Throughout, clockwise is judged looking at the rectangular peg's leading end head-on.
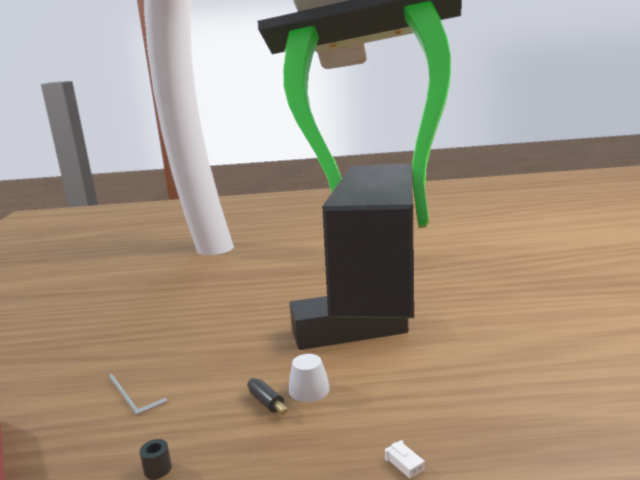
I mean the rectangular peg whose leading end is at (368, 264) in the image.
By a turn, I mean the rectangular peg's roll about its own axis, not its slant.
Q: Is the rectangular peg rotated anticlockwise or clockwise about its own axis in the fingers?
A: Clockwise

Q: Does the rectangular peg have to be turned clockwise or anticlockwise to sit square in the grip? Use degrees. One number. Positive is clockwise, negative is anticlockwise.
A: -7
